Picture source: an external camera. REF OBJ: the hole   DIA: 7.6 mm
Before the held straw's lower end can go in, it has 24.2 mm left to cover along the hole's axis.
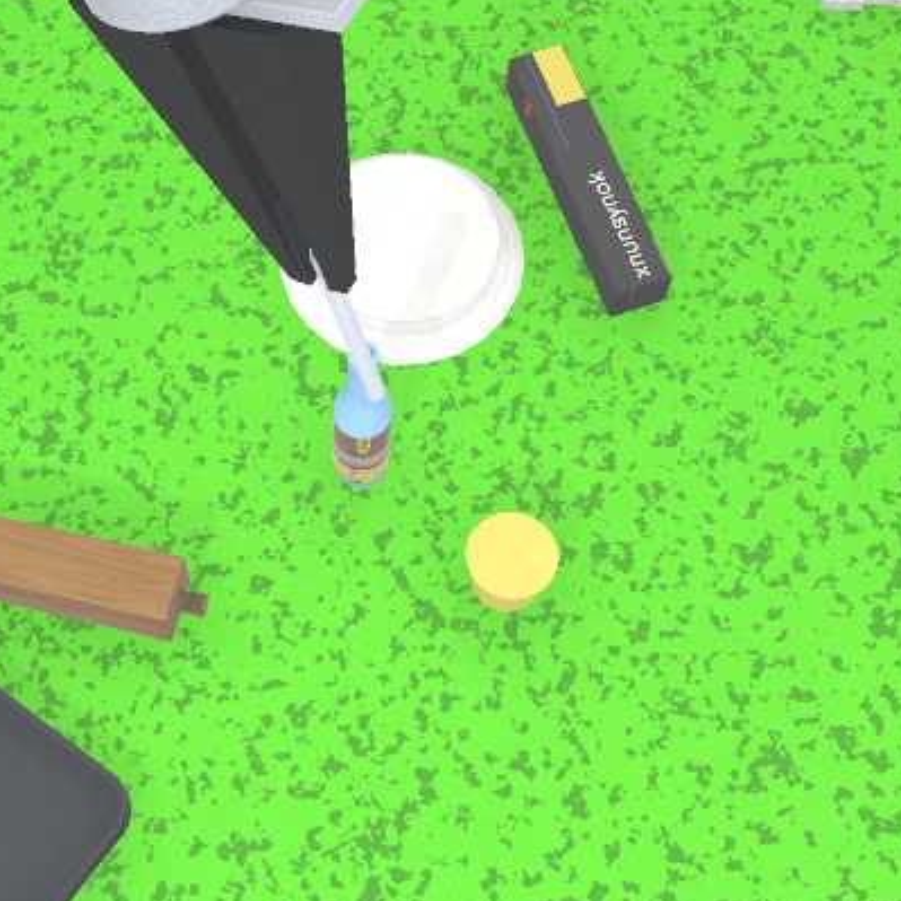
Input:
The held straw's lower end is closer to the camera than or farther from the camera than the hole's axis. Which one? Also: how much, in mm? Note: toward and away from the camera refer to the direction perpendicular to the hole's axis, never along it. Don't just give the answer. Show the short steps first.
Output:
Leading end at (377, 393), hole at (364, 354)
Gap along the axis ≈ 24.2 mm
Pushed straight in, it lands at (375, 423)
Its miss has a component of 68.3 px closer to the camera
Scale that way ≈ 2.46 px/mm
Offset = 68.3 / 2.46 = 27.8 mm
So: Closer, 27.8 mm
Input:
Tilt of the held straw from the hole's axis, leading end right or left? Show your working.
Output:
Leading end at (377, 393)
50 mm back along its center line: (337, 297)
If it were straight, that would be at (380, 324)
The difference has a component of 43.7 px left
At about 3.09 px/mm, that's 43.7 / 3.09 = 14.1 mm
Its upper end leans asin(14.1 / 50) = 16° that way, so its leading end points right
So: Right
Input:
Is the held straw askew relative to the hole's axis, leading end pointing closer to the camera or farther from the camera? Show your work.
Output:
Leading end at (377, 393)
50 mm back along its center line: (337, 297)
If it were straight, that would be at (380, 324)
The difference has a component of 29.9 px farther from the camera
At about 2.72 px/mm, that's 29.9 / 2.72 = 11.0 mm
Its upper end leans asin(11.0 / 50) = 13° that way, so its leading end points closer to the camera
So: Closer
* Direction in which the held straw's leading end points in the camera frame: [0.28, 0.57, 0.78]
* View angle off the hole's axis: 28 deg
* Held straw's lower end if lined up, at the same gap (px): (364, 322)
